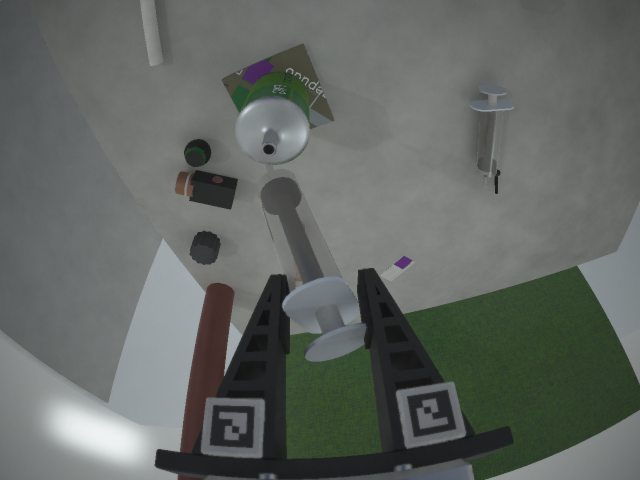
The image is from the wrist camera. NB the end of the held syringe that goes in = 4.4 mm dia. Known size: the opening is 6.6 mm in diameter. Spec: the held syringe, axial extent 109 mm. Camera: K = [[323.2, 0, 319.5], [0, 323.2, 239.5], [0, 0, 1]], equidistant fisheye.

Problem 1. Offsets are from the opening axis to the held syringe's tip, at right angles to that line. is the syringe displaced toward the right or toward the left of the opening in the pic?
toward the right

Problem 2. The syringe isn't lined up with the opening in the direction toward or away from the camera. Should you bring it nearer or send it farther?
Nearer

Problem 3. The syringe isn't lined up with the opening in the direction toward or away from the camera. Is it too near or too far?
Too far

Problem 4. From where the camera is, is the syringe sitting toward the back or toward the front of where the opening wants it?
back

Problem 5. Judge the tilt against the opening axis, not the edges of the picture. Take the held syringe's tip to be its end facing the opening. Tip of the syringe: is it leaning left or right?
Left.

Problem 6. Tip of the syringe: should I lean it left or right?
Right.

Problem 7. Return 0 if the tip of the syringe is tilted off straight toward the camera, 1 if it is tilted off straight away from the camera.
0

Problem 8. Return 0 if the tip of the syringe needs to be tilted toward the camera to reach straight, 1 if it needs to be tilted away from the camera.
1

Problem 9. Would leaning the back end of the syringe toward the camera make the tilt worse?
No
